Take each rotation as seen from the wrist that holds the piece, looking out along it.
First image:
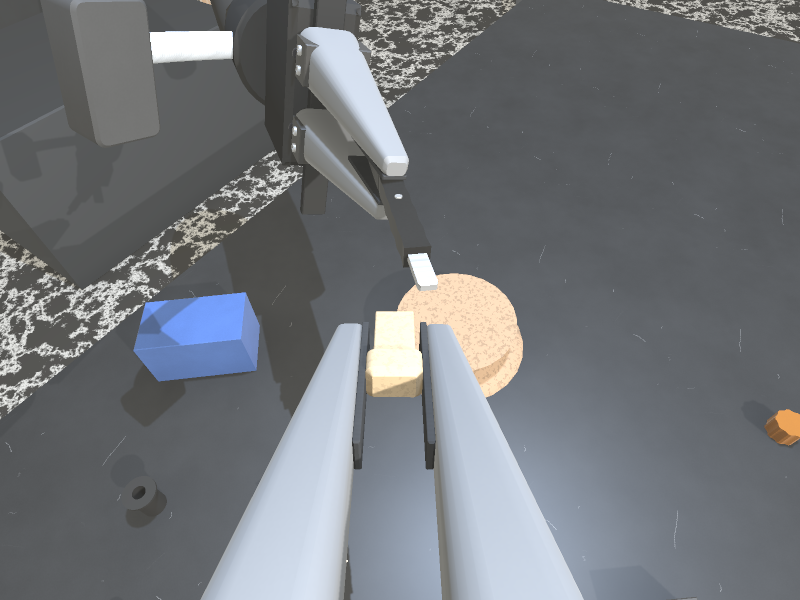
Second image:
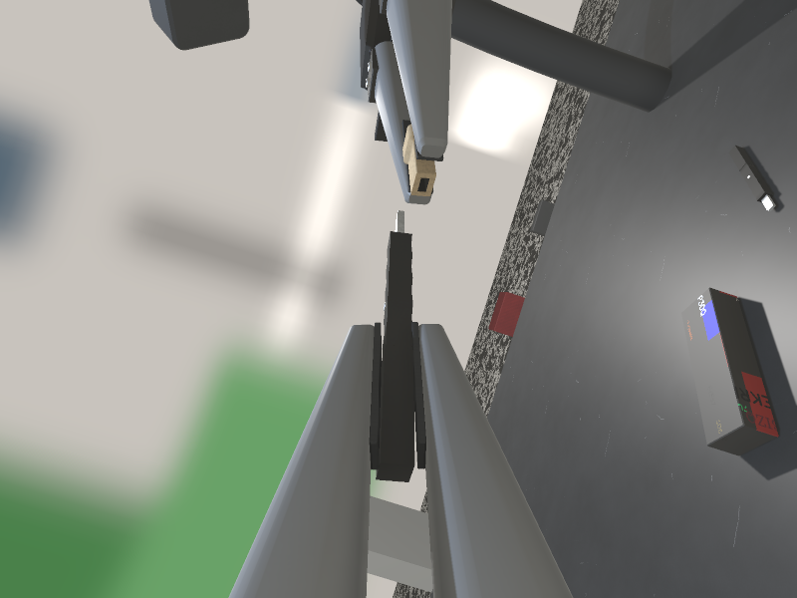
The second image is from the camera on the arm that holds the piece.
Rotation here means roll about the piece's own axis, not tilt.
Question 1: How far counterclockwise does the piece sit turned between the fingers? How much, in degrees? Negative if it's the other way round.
-9
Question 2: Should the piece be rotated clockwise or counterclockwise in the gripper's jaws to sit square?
counterclockwise
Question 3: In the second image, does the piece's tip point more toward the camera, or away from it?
away
